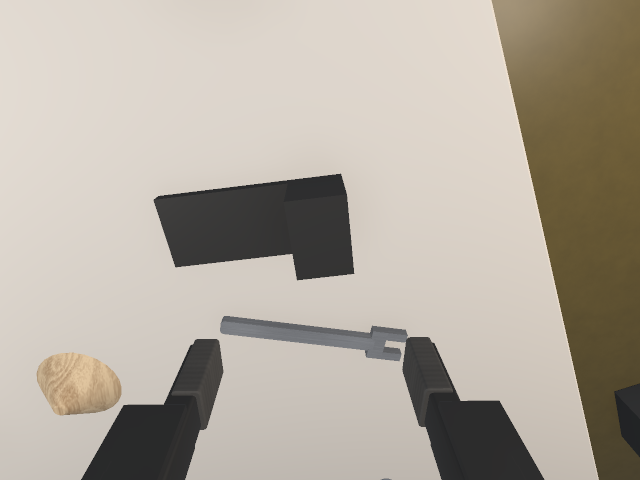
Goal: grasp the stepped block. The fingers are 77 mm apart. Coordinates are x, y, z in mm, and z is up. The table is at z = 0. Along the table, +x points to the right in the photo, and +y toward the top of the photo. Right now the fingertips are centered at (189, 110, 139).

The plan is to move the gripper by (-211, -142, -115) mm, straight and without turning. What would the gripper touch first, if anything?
Nothing
